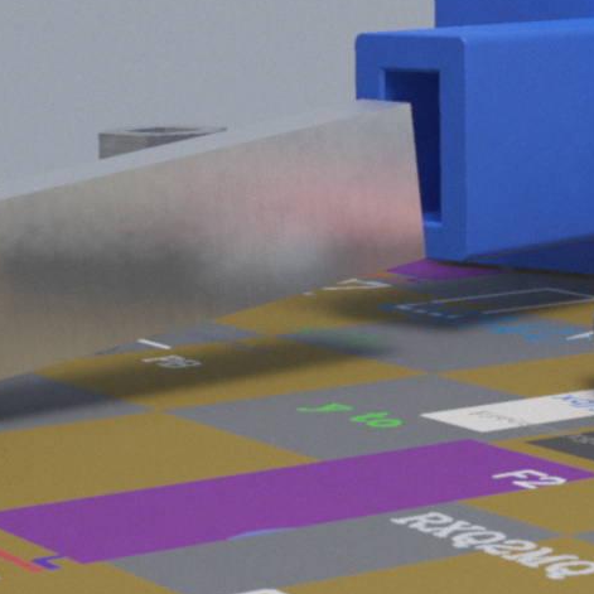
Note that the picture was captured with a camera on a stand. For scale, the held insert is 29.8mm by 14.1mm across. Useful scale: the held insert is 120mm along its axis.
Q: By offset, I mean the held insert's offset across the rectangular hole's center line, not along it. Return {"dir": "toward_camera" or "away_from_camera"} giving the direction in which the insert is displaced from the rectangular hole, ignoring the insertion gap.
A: {"dir": "toward_camera"}
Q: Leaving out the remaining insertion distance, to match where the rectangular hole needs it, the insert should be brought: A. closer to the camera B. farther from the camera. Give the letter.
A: B
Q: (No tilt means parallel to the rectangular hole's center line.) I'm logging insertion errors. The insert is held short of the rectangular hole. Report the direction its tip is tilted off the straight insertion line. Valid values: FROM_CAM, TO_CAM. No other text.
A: TO_CAM
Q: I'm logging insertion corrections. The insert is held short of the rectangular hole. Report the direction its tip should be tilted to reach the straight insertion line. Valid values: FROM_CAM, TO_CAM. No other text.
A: FROM_CAM
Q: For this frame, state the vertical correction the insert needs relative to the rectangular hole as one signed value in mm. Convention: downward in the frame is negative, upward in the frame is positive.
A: +6 mm
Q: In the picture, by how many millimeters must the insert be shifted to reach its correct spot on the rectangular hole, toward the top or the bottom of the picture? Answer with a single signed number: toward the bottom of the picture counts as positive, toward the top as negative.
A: -6 mm
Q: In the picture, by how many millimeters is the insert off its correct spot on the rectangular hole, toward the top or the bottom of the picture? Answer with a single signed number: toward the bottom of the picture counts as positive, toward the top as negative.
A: +6 mm
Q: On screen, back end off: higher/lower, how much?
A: Lower, 6°
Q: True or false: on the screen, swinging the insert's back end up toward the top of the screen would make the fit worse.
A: False
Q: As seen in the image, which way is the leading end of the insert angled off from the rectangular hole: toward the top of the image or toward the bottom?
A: top
